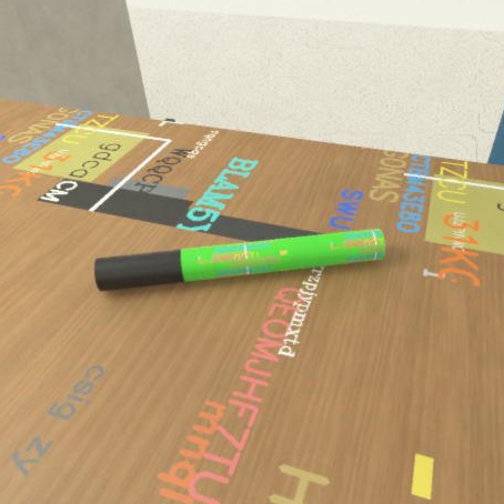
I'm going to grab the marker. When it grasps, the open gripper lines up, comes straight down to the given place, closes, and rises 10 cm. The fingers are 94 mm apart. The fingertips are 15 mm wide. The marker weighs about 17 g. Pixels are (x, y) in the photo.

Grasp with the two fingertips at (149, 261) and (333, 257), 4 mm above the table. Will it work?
No.
